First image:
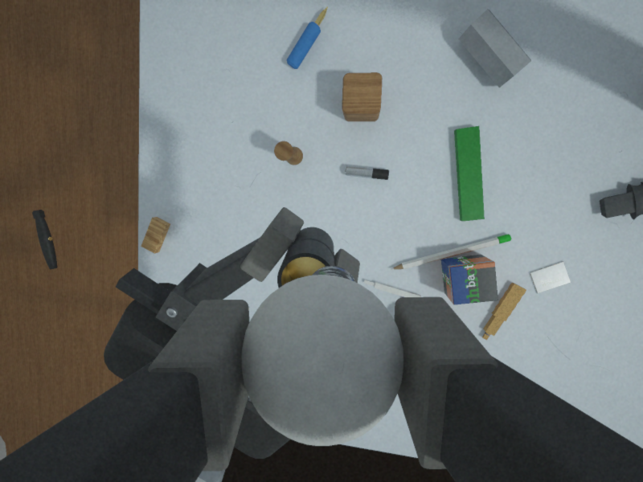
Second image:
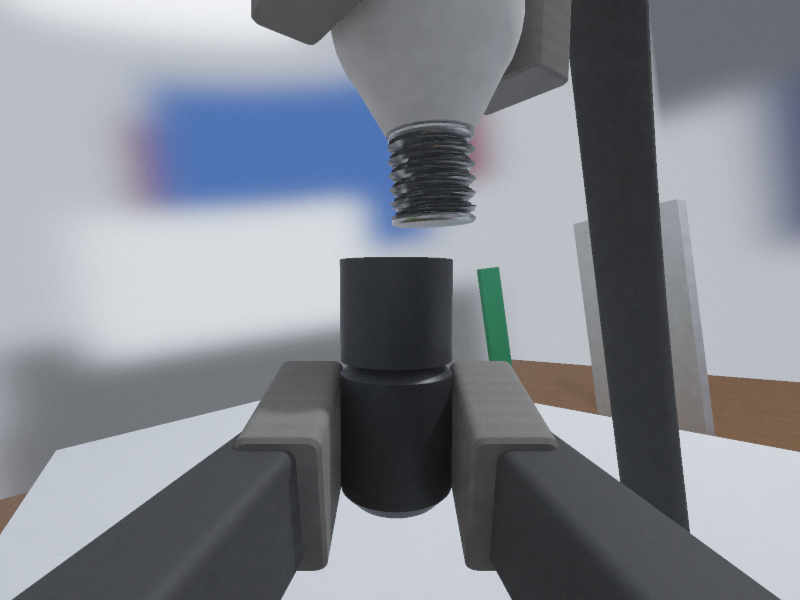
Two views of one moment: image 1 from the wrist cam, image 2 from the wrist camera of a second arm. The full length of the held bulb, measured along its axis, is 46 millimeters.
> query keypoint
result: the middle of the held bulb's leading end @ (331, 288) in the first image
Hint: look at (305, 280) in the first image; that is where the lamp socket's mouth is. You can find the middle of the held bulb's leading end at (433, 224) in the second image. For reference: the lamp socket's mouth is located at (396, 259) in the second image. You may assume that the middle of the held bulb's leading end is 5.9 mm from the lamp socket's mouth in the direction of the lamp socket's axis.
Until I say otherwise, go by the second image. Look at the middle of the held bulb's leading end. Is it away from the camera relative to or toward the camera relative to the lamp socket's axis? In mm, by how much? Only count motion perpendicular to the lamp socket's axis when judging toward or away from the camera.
4.8 mm away
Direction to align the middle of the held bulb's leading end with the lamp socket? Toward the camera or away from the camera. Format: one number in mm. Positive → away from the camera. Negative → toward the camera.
-4.8
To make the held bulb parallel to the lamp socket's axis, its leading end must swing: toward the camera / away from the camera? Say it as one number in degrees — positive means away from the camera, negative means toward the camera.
-2
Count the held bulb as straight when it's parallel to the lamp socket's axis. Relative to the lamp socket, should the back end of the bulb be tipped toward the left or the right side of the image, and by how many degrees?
Toward the right side, 3 degrees
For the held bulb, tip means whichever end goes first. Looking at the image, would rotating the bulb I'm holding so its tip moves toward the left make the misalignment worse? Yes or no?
No
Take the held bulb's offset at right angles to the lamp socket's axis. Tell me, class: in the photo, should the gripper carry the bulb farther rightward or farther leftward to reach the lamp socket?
It should carry it farther leftward.
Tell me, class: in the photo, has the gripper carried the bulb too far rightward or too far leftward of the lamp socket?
It has carried it too far rightward.
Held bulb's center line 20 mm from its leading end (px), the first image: (326, 324)
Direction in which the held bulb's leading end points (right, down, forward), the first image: [0.09, -0.26, 0.96]
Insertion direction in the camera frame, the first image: [0.03, -0.26, 0.97]
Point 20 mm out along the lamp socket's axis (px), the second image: (396, 124)
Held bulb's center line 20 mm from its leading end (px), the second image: (428, 95)
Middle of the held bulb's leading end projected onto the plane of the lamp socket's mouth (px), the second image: (433, 261)
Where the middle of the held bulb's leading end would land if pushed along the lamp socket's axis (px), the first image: (331, 280)
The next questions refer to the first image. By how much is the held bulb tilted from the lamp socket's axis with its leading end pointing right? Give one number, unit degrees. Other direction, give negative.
3
